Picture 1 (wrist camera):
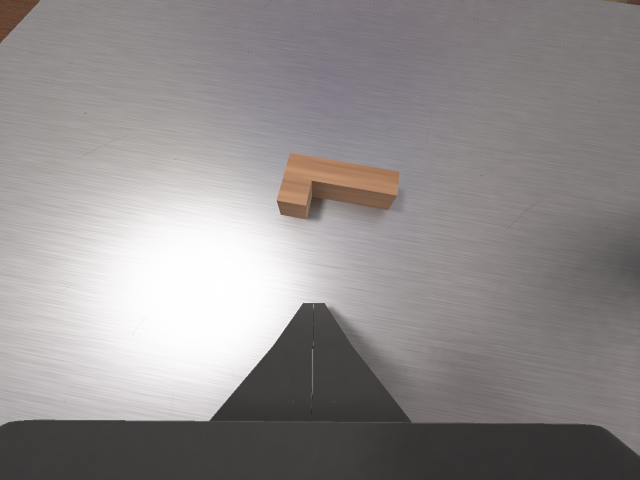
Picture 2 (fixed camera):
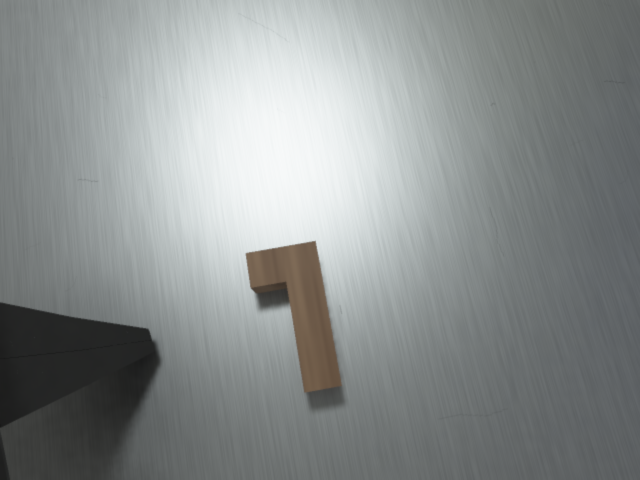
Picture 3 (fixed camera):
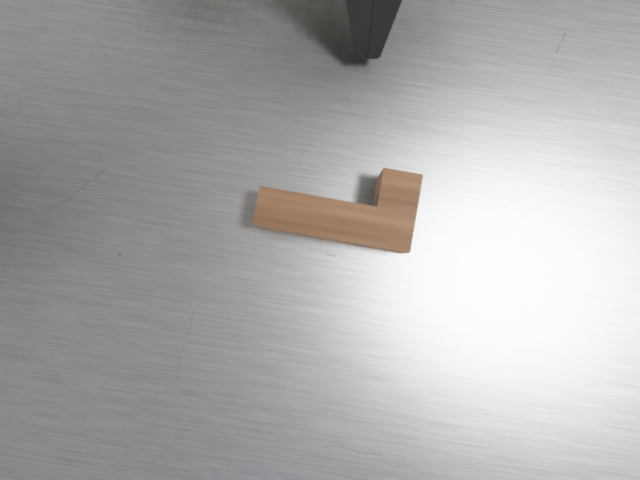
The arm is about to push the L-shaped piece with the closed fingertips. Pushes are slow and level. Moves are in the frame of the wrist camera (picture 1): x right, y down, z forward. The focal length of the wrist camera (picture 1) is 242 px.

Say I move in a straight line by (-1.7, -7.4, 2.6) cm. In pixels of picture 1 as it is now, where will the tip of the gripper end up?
(289, 187)

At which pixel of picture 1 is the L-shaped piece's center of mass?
(331, 185)

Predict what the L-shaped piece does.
It slides, and turns clockwise by about 25° (seen from above).
